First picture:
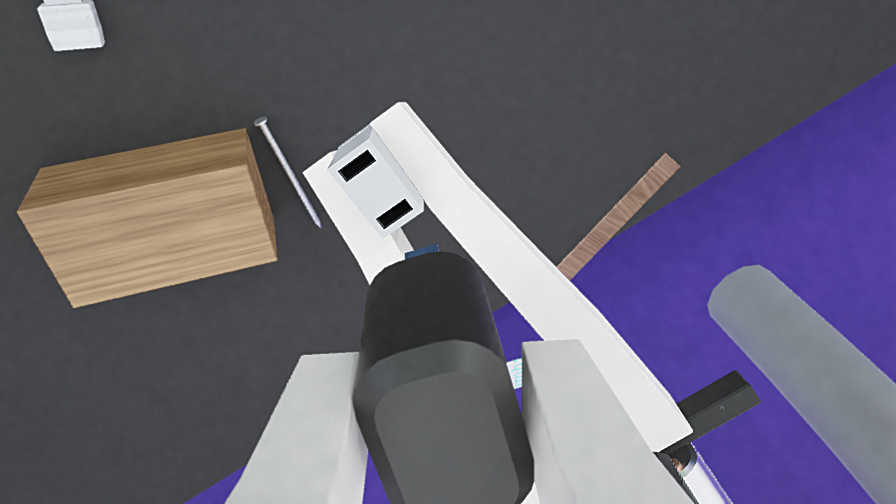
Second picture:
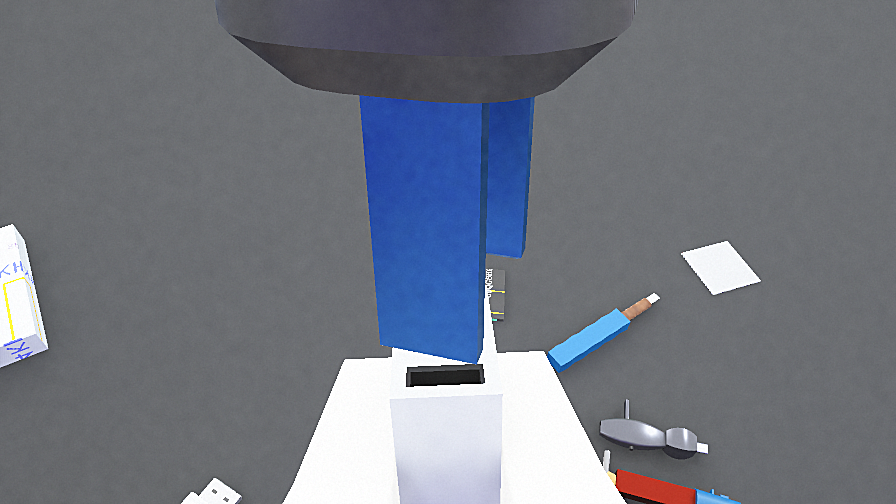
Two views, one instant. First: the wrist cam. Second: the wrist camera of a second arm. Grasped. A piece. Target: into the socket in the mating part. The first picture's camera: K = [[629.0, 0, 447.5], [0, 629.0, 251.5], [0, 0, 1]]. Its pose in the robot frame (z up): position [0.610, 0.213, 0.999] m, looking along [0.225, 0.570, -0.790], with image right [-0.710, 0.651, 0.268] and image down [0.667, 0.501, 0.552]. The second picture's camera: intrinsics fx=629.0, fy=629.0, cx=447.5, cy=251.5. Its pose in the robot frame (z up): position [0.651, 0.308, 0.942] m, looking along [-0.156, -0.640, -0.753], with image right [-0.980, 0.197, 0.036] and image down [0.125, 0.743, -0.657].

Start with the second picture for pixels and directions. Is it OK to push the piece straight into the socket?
Not yet. Roll the piece 19.5° counterclockwise, as seen from its rear end. Move the piece 1.6 mm left and 17.0 mm to the far side. Then guide it straight in.
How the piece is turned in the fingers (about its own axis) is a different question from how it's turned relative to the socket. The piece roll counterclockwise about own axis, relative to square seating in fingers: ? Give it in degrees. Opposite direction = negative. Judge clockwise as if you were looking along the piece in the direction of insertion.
12.9
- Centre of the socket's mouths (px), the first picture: (375, 190)
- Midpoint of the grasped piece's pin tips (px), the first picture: (431, 280)
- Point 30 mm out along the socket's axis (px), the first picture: (365, 241)
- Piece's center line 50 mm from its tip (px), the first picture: (449, 454)
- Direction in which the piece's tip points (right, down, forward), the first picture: [-0.07, -0.36, 0.93]
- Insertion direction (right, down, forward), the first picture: [-0.05, -0.37, 0.93]
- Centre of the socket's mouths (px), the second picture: (443, 335)
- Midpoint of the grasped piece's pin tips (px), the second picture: (460, 295)
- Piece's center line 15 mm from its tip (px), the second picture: (460, 85)
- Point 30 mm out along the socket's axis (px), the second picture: (432, 50)
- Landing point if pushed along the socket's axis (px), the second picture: (464, 460)
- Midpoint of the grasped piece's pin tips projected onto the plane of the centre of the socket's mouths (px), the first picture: (429, 248)
